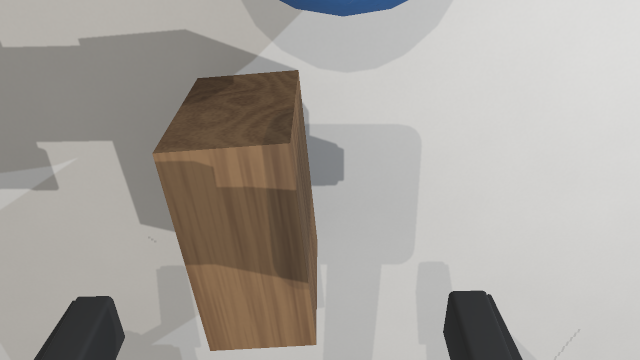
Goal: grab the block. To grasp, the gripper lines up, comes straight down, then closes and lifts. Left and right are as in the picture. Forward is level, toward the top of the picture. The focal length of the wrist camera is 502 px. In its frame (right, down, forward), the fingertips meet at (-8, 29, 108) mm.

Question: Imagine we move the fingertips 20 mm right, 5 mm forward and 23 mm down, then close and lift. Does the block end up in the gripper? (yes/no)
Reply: no
